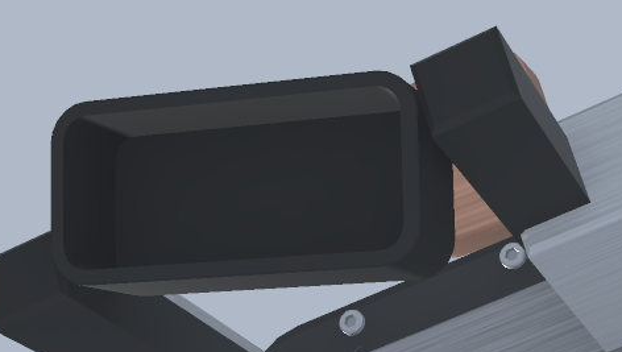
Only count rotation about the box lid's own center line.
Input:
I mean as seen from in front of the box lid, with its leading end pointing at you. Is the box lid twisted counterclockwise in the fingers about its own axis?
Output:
no
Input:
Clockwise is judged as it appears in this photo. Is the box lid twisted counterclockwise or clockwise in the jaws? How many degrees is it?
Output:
19° clockwise
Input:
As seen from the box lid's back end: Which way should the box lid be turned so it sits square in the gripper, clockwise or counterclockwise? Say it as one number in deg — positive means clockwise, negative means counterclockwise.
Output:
19
